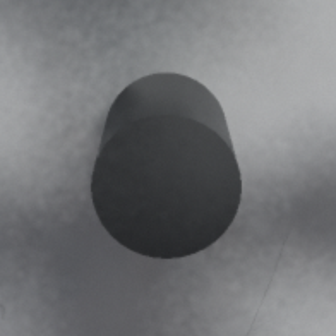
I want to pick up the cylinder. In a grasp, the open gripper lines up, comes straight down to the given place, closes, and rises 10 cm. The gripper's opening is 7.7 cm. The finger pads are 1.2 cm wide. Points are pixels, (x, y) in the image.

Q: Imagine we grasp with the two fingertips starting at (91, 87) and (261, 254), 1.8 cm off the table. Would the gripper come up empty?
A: No
